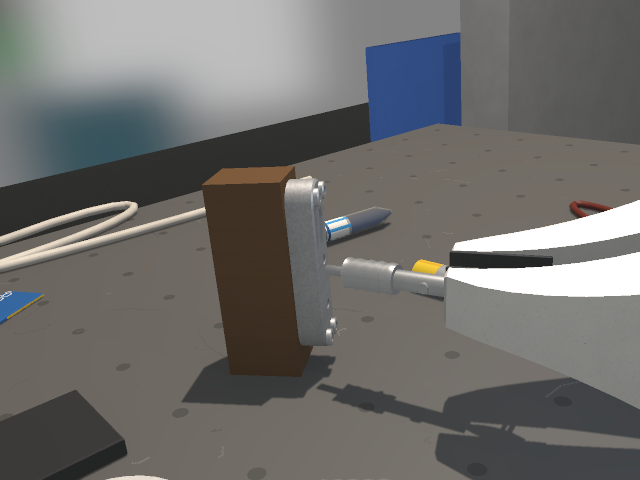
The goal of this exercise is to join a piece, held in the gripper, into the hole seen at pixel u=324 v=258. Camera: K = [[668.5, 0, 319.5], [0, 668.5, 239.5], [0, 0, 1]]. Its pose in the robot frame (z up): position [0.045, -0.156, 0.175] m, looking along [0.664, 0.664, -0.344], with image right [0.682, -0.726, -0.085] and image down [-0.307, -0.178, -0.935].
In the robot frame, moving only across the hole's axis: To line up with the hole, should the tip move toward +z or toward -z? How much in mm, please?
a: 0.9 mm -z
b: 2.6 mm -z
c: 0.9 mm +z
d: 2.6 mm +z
c
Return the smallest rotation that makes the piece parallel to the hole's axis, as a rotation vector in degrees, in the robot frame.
[1, 1, 21]
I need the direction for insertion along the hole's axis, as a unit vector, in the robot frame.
[-0.53, 0.85, 0.00]
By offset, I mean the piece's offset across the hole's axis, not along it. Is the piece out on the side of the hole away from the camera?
No
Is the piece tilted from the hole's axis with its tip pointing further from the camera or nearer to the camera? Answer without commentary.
Further
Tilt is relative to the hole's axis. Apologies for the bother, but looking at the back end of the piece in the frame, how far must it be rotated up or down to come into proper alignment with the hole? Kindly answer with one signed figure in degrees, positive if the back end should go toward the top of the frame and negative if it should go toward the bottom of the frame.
+7°
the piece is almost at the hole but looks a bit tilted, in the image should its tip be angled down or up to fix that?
its tip should be angled down.
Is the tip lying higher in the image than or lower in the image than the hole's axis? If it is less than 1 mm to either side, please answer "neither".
Lower
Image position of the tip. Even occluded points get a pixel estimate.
(327, 269)
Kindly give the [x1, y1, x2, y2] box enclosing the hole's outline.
[323, 253, 325, 264]
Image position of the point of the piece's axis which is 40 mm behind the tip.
(424, 283)
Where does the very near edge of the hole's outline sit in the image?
(323, 258)
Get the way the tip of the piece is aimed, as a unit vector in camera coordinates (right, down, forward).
[-0.84, -0.10, 0.53]
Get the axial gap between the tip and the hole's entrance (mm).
2.7 mm
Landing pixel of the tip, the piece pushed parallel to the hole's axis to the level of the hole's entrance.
(320, 269)
